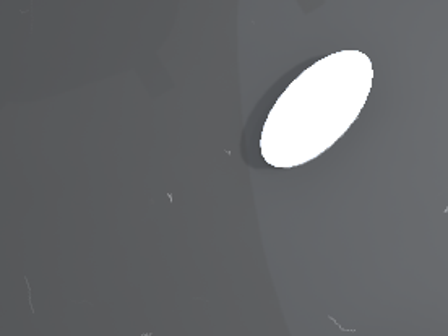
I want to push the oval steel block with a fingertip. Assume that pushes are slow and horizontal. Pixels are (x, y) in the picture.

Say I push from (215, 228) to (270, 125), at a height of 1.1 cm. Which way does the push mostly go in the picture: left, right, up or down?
up

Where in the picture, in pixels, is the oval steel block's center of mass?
(317, 109)

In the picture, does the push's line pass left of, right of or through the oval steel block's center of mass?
Left of it

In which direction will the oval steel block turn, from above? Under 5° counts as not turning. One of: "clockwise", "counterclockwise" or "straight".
clockwise
